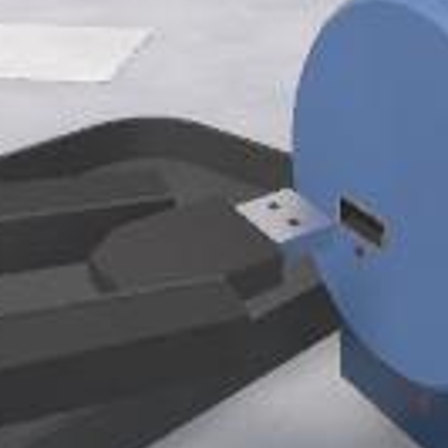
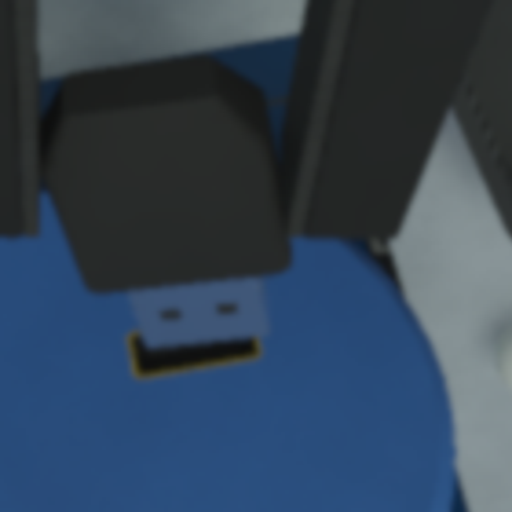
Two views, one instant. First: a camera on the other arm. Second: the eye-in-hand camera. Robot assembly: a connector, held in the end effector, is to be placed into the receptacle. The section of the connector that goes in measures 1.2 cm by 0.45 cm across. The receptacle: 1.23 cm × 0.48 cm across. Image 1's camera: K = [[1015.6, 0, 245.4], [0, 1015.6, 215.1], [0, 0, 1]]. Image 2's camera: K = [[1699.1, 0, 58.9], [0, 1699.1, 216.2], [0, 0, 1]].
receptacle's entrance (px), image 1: (361, 222)
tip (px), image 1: (311, 216)
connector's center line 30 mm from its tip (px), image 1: (147, 275)
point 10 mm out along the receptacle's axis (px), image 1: (308, 236)
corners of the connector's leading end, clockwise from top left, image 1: (289, 186), (336, 222), (333, 246), (288, 210)
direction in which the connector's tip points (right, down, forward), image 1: [0.82, -0.29, 0.49]
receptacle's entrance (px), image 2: (193, 345)
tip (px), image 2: (207, 322)
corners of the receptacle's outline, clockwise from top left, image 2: (130, 335), (249, 314), (258, 355), (137, 376)
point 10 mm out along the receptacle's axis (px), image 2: (188, 294)
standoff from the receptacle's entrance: 8.8 mm
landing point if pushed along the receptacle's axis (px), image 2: (210, 366)
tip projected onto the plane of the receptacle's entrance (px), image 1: (357, 204)

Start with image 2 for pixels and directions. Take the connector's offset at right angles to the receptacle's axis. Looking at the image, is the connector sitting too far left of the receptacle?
No

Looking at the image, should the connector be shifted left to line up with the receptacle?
Yes

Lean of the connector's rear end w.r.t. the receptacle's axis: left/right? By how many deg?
left, 6.2°

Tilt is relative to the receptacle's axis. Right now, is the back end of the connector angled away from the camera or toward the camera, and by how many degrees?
Away from the camera, 1.8 degrees

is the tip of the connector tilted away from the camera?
no

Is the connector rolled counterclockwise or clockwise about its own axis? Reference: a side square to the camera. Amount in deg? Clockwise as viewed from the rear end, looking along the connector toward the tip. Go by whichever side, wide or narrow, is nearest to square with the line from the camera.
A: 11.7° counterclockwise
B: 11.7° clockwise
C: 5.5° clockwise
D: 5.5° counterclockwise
B

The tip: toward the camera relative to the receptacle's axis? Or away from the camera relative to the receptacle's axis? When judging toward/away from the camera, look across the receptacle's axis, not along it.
toward

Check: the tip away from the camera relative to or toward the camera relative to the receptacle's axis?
toward

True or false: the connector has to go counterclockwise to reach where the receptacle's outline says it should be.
True.

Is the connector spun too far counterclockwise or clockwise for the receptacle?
Clockwise
